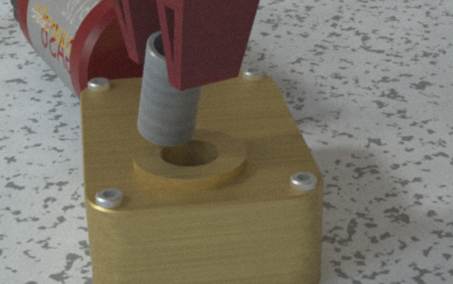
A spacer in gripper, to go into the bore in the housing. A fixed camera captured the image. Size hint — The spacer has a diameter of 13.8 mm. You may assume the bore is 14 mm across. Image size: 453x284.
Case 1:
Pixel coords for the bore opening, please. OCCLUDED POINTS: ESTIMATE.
(190, 153)
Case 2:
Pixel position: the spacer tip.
(166, 127)
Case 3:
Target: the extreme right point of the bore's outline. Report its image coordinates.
(220, 151)
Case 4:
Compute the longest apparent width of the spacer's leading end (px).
58
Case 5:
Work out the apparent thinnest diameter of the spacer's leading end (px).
37
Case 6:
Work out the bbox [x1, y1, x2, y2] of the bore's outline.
[160, 140, 220, 166]
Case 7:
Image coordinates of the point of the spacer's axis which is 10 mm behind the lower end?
(171, 94)
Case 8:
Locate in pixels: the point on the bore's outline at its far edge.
(189, 140)
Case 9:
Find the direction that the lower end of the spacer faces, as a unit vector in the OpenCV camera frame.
[-0.16, 0.71, 0.68]
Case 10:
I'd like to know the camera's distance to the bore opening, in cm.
23.3 cm
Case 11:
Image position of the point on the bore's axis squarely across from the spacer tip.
(189, 139)
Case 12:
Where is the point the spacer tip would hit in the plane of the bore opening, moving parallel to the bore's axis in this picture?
(167, 140)
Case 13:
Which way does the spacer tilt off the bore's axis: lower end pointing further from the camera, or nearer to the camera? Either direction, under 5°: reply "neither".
further
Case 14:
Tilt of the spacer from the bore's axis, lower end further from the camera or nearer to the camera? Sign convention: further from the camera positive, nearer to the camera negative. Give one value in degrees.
16.3
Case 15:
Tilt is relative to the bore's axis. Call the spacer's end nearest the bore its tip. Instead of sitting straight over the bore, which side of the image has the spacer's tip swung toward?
Left
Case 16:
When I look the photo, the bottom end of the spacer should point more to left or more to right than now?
right
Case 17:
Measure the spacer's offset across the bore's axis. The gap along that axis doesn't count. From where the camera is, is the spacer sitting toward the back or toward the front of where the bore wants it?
back
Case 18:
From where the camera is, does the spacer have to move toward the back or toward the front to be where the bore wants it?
front
